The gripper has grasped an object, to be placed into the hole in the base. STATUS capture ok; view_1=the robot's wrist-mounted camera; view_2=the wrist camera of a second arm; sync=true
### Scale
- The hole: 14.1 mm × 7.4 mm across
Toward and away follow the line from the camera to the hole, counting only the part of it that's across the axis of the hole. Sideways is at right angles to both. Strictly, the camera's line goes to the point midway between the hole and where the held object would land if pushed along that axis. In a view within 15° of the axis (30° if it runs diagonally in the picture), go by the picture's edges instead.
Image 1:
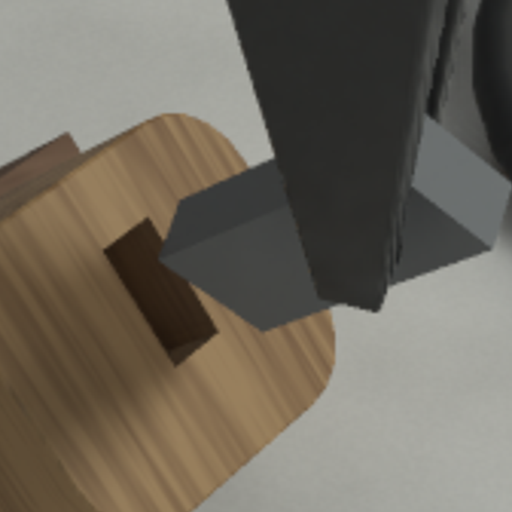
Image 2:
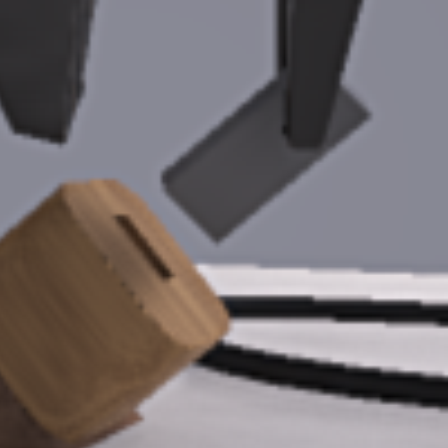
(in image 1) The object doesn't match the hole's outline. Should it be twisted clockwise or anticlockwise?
clockwise

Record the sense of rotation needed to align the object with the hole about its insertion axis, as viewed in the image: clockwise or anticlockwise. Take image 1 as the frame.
clockwise
